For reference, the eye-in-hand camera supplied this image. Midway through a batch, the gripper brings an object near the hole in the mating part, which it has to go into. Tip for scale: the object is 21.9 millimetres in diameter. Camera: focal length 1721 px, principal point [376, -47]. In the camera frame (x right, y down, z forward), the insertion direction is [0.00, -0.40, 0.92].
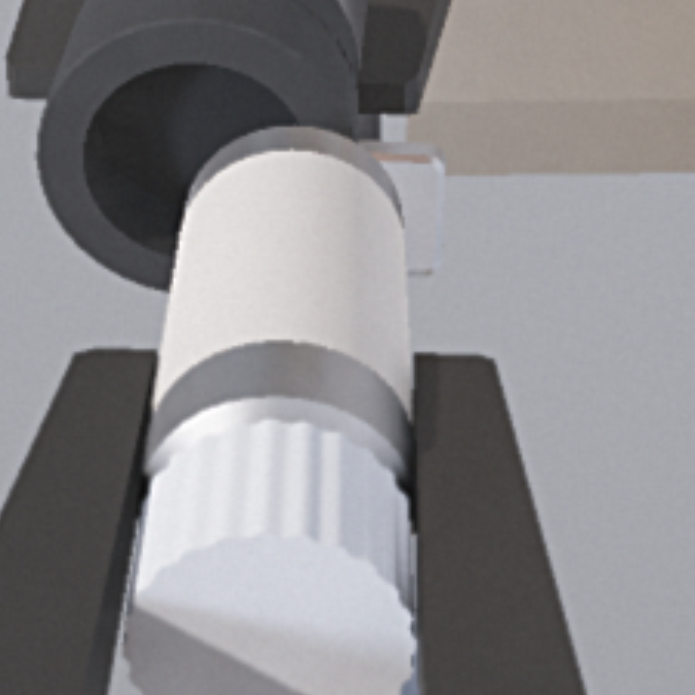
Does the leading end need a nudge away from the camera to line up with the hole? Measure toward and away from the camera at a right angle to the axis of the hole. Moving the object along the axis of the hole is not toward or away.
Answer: Yes

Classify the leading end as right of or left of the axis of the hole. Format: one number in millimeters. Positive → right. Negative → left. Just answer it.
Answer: 10.8

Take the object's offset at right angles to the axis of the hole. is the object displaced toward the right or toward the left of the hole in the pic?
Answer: toward the right

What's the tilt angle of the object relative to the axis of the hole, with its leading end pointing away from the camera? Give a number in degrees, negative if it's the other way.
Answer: 1

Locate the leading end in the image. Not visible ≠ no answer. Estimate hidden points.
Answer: [294, 210]

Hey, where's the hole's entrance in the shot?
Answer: [196, 164]

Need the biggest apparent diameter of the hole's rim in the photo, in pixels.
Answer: 227 px

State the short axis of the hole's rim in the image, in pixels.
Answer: 195 px

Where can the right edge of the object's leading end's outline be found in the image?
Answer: [381, 221]

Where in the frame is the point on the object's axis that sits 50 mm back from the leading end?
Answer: [274, 563]

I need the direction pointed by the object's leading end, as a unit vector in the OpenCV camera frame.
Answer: [-0.01, -0.39, 0.92]

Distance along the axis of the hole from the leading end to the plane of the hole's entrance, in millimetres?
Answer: 9.7 mm

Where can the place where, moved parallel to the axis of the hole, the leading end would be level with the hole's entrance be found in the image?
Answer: [298, 162]

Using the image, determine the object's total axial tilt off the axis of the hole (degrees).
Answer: 1 degree
